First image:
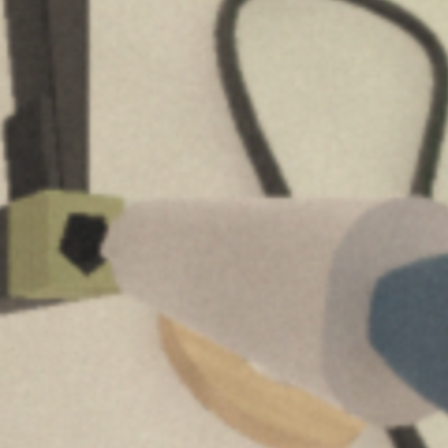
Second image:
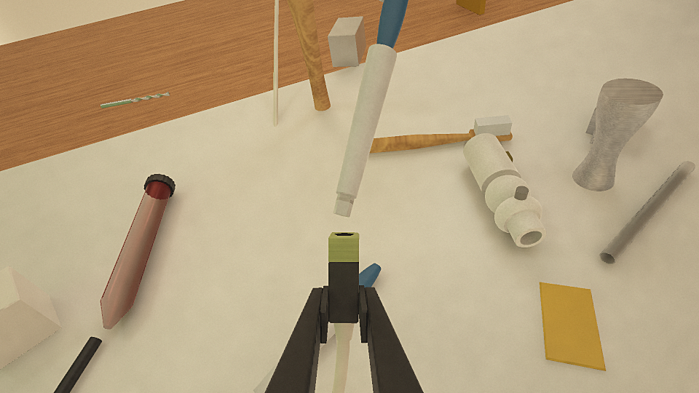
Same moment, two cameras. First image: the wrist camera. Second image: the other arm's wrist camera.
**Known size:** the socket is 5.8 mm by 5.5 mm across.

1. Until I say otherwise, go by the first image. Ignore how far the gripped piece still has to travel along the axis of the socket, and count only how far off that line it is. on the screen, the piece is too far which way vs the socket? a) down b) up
a

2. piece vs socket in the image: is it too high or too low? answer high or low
low

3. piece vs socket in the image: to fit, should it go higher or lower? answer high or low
high

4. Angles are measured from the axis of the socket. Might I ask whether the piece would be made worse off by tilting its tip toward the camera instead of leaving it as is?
No

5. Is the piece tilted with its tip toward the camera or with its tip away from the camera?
It's tilted 16° with its tip away from the camera.

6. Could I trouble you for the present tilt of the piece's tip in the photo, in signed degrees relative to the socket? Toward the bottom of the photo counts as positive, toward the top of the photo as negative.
-8°

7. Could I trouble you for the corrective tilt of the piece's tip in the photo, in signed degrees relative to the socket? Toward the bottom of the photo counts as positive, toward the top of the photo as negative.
+8°

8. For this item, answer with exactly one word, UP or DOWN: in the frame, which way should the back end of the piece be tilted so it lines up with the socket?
UP

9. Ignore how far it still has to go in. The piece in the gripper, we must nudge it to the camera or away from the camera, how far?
To the camera, 0.7 mm.

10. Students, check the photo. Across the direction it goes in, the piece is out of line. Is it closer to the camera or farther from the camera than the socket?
Farther
